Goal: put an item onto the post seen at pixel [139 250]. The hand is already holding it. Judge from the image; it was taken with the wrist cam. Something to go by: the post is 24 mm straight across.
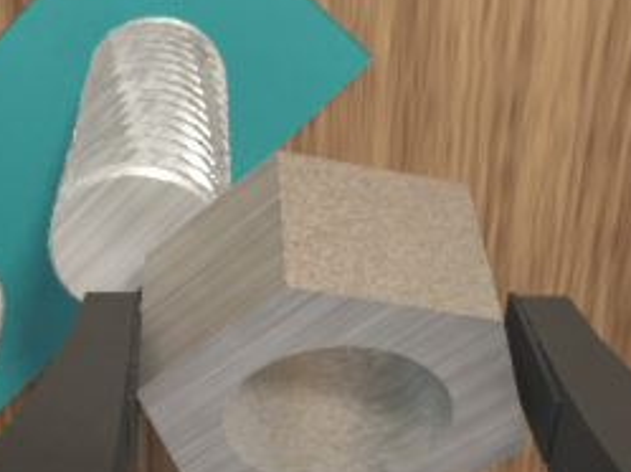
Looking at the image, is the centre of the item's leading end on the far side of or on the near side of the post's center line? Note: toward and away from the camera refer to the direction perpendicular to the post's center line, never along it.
far side

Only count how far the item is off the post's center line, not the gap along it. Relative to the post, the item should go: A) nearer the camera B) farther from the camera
A

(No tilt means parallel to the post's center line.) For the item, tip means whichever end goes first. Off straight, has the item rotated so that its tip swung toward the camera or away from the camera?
Toward the camera
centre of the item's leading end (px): (323, 282)
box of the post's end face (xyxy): [53, 175, 224, 321]
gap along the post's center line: 6.0 mm
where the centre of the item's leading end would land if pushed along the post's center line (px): (319, 255)
